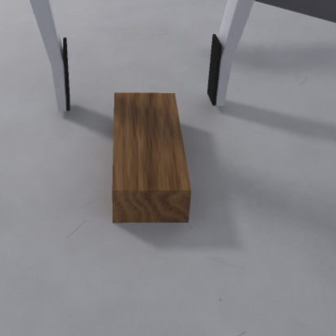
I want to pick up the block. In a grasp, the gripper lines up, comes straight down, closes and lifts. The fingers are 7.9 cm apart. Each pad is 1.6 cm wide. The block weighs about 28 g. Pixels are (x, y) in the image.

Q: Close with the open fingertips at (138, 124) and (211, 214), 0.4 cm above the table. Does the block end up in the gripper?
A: No.
